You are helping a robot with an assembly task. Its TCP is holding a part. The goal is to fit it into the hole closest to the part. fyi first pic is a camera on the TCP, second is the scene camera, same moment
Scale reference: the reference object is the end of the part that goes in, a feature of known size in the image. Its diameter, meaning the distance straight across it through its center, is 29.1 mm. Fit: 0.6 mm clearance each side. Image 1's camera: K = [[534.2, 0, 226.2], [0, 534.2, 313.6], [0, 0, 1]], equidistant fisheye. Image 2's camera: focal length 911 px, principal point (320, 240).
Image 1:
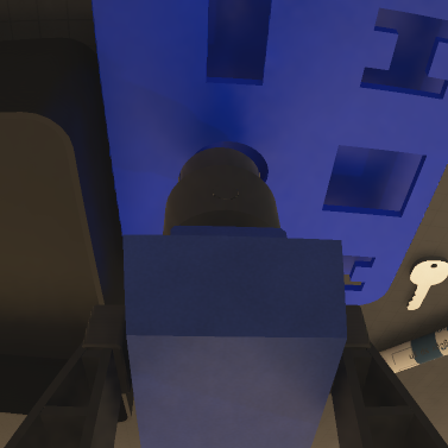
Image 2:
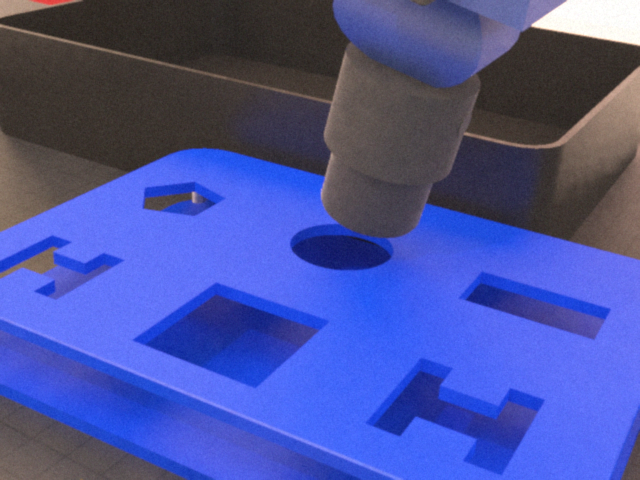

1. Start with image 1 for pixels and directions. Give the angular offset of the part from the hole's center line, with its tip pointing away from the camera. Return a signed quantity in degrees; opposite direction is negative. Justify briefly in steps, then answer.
Tip at (219, 182)
50 mm back along its center line: (223, 273)
If it were straight, that would be at (213, 298)
The difference has a component of 22.0 px nearer to the camera
At about 2.05 px/mm, that's 22.0 / 2.05 = 10.7 mm
Its back end leans asin(10.7 / 50) = 12° that way, so its tip points further from the camera
=> 12

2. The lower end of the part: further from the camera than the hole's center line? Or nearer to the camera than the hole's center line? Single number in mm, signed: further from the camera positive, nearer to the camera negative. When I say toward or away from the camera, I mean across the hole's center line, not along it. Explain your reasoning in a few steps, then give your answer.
Image 1: tip at (219, 182), hole at (228, 172)
Image 2: tip at (369, 209), hole at (341, 246)
Let g be the gap along the axis, d the offset away from image 1's camera, and s the offset to the right in image 1
s ≈ -3.0 mm
In image 1 it looks 3.5 mm out along the axis: 0.67 g + 0.75 d + 0.01 s = 3.5
In image 2 it looks 7.0 mm across the axis (right is positive): -0.91 d - 0.42 s = 7.0
Solving: g = 12.3 mm, d = -6.3 mm
=> -6.3

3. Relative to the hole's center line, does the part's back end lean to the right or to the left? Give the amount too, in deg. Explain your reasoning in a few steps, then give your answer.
Tip at (219, 182)
50 mm back along its center line: (223, 273)
If it were straight, that would be at (213, 298)
The difference has a component of 8.9 px to the right
At about 3.5 px/mm, that's 8.9 / 3.5 = 2.5 mm
Its back end leans asin(2.5 / 50) = 3° that way, so its tip points to the left
=> Right, 3 degrees
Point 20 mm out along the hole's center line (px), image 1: (226, 210)
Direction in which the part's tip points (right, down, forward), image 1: [-0.03, -0.70, 0.71]
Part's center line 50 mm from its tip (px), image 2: (419, 48)
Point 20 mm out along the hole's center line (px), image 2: (346, 182)
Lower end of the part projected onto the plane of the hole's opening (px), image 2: (365, 248)
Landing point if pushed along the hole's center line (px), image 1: (220, 159)

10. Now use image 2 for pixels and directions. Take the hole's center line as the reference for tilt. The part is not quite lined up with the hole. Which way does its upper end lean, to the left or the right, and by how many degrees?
To the right, 10°
